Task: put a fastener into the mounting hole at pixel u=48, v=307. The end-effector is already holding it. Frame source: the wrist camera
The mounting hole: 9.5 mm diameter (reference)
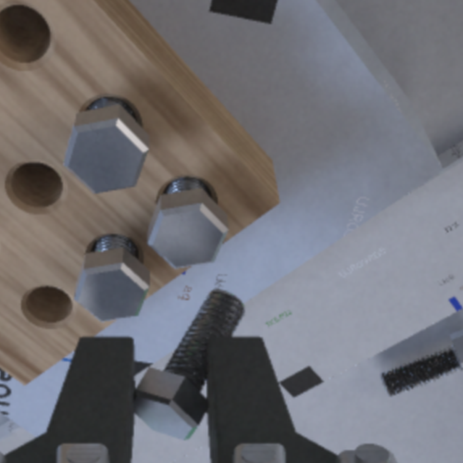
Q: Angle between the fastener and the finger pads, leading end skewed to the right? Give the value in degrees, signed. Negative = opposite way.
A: 27
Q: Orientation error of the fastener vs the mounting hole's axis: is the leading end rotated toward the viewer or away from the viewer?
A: toward
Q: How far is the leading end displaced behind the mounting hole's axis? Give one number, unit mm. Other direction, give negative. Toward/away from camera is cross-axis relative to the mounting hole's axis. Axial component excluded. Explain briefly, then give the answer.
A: Leading end at (227, 302), mounting hole at (48, 307)
Gap along the axis ≈ 9.6 mm
Pushed straight in, it lands at (224, 272)
Its miss has a component of 44.3 px toward the viewer
Scale that way ≈ 4.0 px/mm
Offset = 44.3 / 4.0 = 11.1 mm
Answer: -11.1
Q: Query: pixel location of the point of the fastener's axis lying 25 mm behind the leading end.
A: (167, 407)
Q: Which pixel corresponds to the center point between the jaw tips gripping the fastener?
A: (171, 373)
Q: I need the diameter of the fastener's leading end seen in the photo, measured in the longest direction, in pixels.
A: 40 px
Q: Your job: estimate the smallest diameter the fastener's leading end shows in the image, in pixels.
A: 22 px
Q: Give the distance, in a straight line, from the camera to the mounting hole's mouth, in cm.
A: 17.6 cm
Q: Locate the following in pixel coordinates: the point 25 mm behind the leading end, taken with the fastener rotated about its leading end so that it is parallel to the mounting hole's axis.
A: (234, 394)
